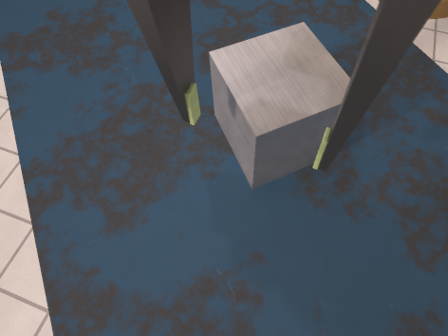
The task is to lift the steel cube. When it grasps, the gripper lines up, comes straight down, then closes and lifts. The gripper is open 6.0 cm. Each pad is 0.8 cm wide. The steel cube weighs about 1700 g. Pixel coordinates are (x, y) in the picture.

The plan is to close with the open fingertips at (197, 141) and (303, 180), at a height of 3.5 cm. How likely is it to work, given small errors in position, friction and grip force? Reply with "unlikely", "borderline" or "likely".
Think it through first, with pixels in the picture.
Way in: clear.
The fingers overlap it by 2.5 cm from their tips.
They meet a corner or a slope.
That's too steep for friction to hold.
Answer: unlikely
